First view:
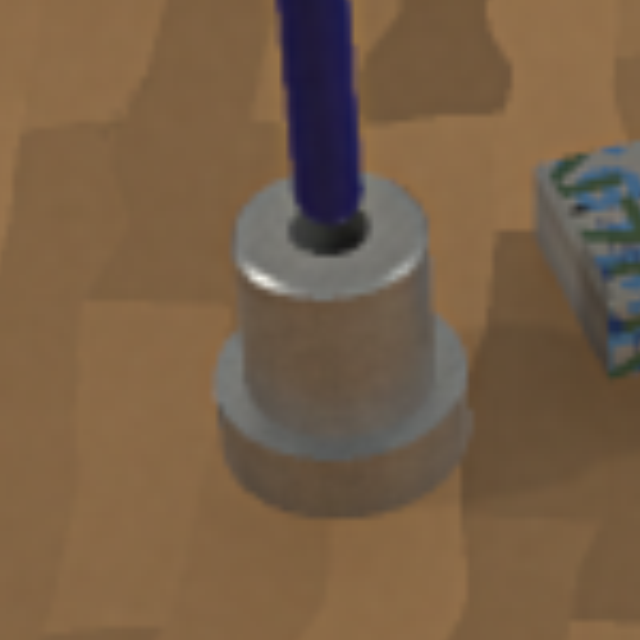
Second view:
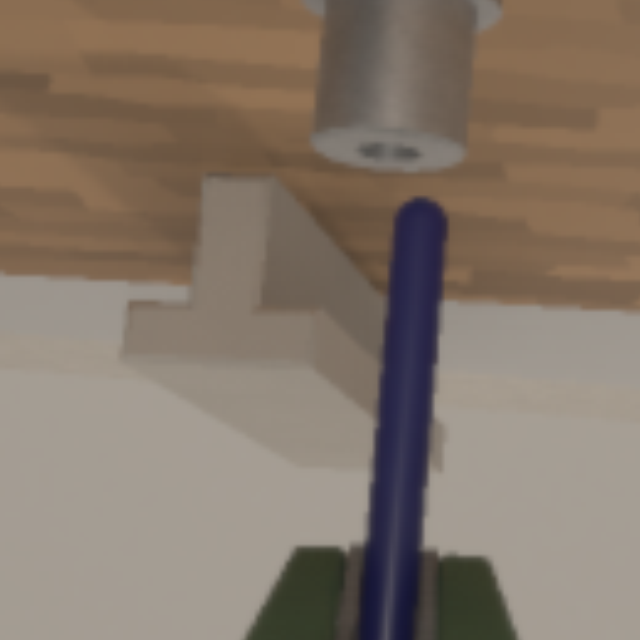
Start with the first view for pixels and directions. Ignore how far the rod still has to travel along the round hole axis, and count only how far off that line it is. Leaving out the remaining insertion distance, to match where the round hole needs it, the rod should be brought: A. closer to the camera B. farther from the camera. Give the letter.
B
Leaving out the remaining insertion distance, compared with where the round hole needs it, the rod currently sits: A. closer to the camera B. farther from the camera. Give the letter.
A
